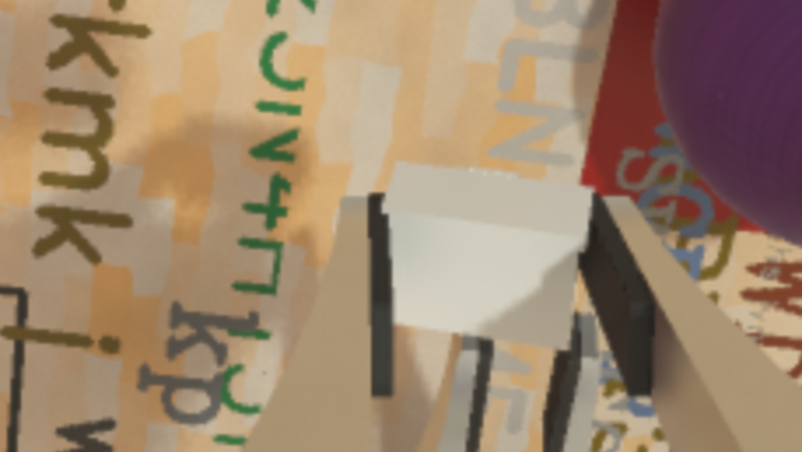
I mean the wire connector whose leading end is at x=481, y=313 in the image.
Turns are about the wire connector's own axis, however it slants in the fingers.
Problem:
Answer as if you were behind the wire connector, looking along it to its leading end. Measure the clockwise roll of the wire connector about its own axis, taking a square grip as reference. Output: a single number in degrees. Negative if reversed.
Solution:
12
